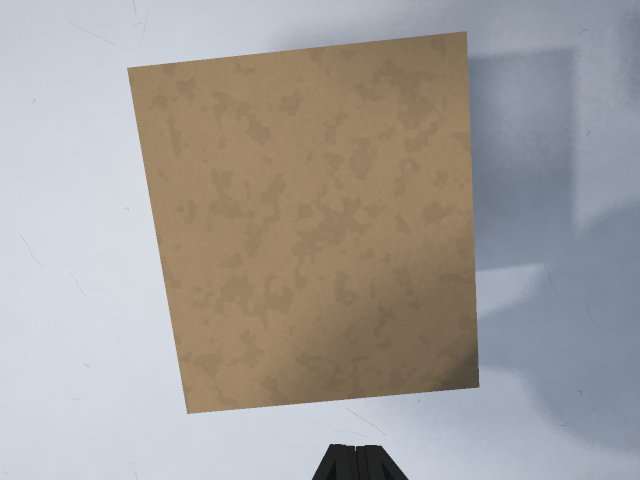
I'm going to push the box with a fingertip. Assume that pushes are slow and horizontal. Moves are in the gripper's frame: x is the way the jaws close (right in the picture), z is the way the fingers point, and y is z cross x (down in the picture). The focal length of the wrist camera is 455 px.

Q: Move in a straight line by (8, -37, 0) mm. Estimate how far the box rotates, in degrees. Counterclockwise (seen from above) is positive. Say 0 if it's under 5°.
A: 10

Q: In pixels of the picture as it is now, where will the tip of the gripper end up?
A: (397, 319)

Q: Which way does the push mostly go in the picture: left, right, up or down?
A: up

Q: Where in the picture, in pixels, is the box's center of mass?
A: (317, 211)

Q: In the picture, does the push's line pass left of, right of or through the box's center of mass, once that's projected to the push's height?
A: Right of it

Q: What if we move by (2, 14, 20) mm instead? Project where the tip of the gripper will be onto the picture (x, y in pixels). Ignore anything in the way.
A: (353, 461)

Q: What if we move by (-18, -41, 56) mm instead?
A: (294, 248)

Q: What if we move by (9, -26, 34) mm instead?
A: (379, 314)

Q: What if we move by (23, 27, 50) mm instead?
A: (406, 438)

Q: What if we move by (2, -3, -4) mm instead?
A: (366, 465)
